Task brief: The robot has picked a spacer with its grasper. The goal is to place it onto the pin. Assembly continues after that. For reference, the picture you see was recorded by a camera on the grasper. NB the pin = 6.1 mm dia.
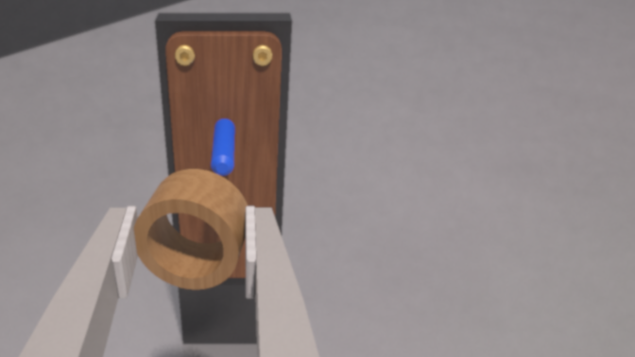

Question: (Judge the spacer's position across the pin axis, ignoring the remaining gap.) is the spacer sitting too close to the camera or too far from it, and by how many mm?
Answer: too close to the camera, 5 mm

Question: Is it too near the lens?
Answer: Yes

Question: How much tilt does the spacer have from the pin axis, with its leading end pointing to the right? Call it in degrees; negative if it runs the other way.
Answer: 11

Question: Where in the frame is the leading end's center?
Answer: (201, 213)

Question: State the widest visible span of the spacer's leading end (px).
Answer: 100 px

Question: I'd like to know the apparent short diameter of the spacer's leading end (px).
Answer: 82 px

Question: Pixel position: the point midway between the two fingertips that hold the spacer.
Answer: (192, 224)

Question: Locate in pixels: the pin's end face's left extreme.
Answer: (216, 167)

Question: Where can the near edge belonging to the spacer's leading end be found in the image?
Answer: (204, 169)

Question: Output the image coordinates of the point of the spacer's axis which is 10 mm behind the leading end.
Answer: (188, 238)

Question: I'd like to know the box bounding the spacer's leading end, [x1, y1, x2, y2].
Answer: [153, 168, 249, 254]

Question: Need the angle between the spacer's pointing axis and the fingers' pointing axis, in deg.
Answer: 11 degrees

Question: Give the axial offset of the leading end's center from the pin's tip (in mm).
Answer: 31 mm

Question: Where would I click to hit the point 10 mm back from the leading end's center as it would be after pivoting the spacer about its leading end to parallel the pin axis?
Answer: (198, 239)

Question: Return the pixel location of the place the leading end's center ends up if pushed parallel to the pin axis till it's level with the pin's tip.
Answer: (207, 150)
